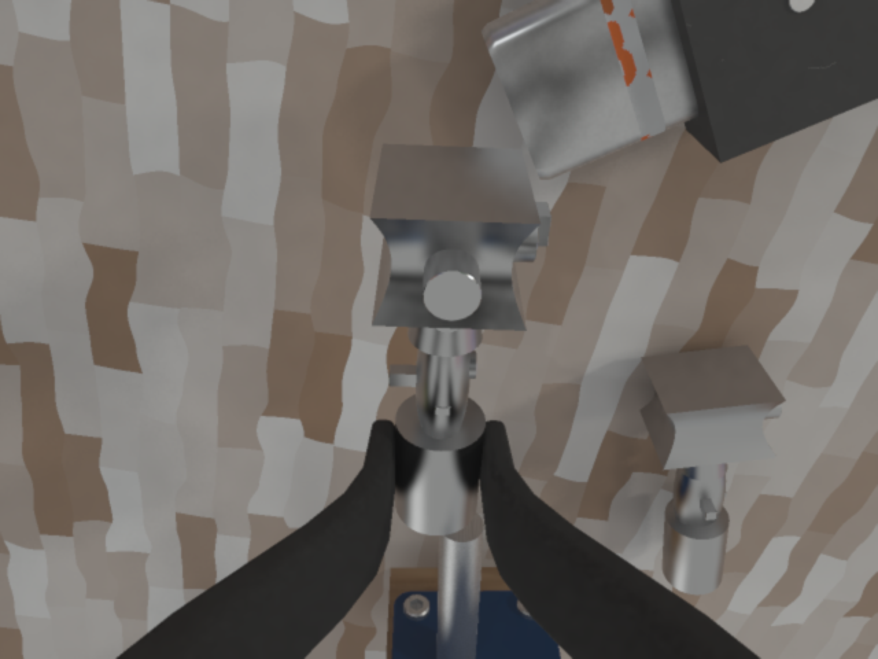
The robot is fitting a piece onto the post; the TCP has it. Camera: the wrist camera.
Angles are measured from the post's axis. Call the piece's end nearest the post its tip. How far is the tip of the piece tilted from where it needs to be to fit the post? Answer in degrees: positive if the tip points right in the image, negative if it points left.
-2°
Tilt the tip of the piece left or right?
Right
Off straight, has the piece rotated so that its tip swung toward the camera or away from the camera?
Away from the camera
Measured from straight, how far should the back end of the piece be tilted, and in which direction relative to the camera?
3°, away from the camera
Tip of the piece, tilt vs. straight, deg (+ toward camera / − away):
-3°
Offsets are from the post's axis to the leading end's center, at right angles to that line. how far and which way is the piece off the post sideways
4.8 mm left
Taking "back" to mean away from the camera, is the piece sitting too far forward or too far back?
too far forward
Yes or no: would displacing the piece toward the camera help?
No
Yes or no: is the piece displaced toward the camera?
Yes
